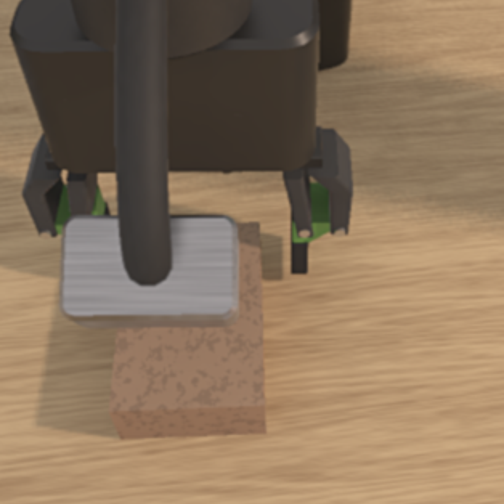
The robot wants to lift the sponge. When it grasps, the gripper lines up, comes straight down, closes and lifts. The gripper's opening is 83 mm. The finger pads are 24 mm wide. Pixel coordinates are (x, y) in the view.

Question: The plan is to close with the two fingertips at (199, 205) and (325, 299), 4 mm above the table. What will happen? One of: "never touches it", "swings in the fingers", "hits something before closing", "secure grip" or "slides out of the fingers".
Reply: slides out of the fingers
